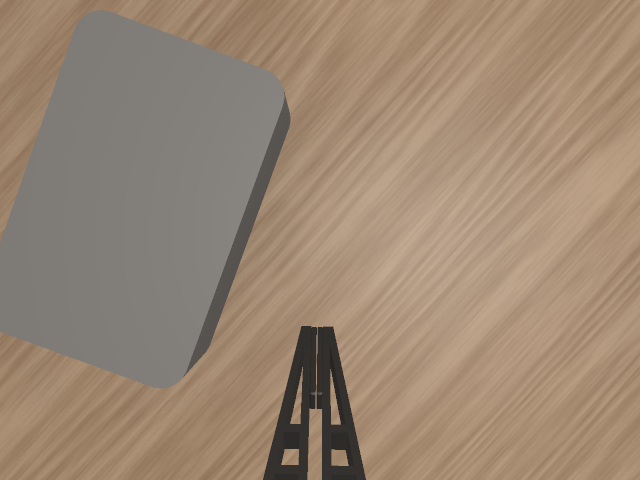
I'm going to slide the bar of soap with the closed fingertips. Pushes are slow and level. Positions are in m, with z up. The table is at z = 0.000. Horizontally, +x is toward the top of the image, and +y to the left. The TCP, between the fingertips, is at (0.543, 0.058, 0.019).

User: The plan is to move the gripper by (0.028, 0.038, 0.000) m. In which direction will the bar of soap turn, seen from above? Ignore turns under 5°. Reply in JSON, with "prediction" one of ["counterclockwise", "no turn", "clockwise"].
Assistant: {"prediction": "no turn"}
